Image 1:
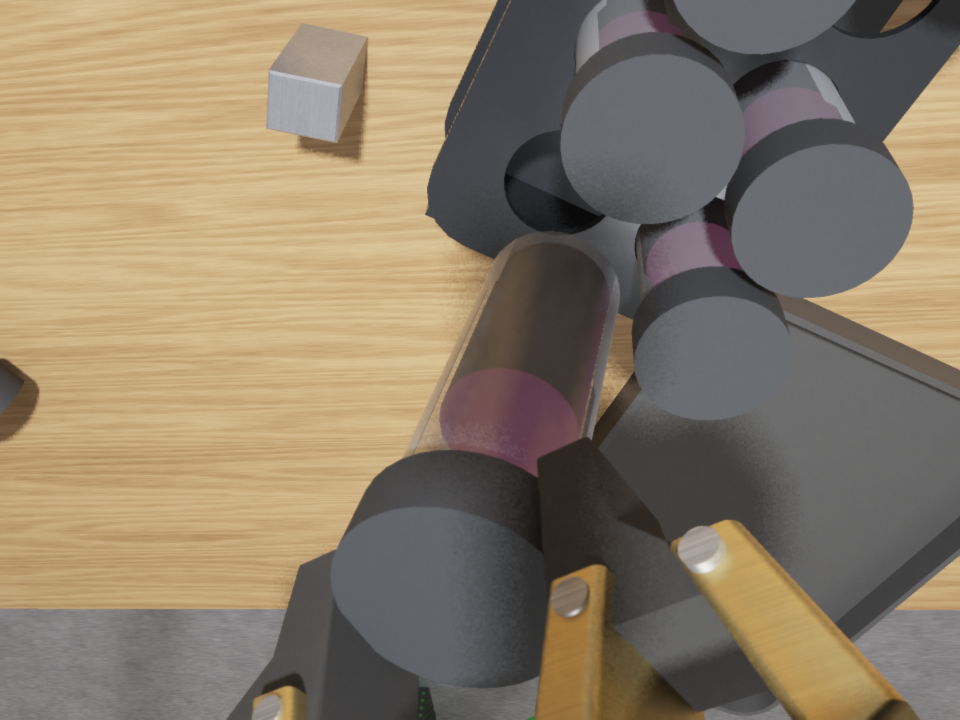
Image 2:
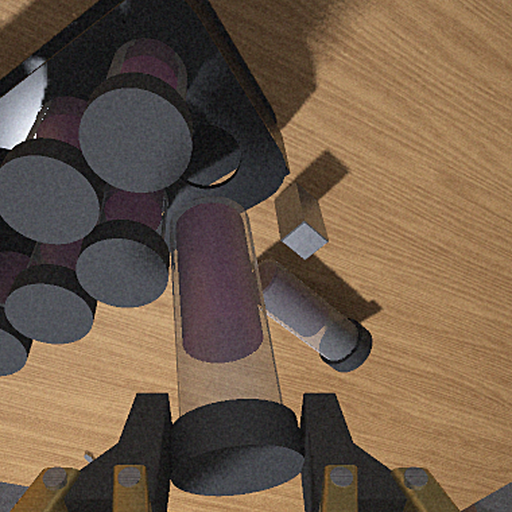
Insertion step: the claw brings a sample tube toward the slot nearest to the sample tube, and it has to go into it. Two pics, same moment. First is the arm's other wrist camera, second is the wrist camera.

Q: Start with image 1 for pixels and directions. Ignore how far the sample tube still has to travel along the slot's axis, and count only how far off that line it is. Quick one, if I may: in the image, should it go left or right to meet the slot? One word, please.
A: right
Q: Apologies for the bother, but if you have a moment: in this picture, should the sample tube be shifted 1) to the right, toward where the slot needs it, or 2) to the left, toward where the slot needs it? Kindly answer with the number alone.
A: 1
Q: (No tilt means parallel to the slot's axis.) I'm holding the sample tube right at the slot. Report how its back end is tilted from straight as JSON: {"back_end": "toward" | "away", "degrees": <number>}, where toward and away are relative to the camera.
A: {"back_end": "toward", "degrees": 5}
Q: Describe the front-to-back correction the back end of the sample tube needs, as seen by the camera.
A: Leaning away from the camera
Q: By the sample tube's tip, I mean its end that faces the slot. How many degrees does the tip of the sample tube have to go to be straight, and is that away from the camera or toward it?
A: 5°, toward the camera
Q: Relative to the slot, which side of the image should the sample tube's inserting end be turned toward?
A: Left
